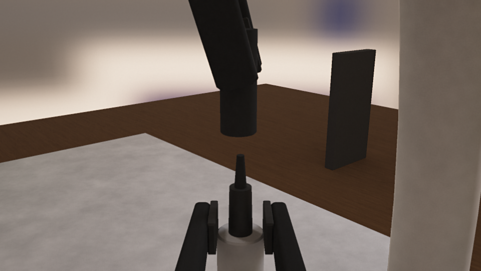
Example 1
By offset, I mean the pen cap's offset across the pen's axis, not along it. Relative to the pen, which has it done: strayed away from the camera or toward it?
toward
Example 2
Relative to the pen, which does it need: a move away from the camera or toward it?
away
